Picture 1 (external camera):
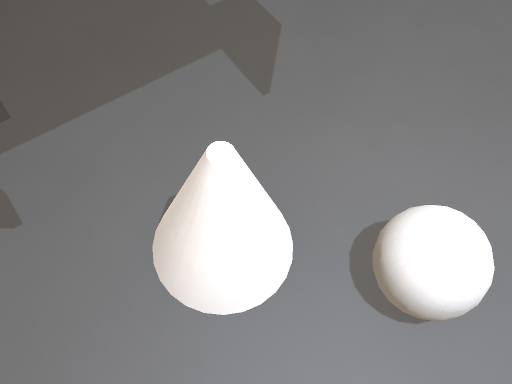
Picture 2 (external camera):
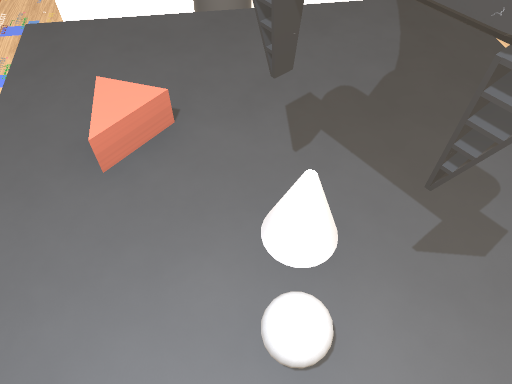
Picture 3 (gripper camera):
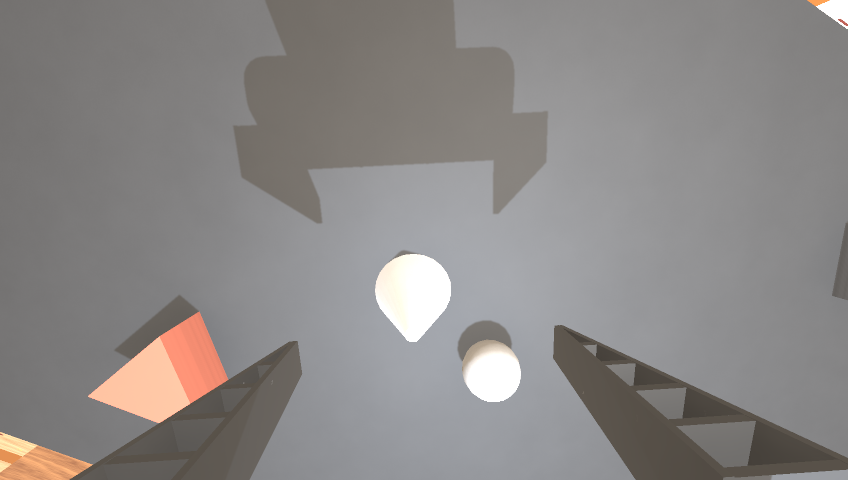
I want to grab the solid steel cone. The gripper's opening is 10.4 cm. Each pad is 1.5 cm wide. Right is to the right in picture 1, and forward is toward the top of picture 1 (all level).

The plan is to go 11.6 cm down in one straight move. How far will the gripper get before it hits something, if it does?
About 10.9 cm
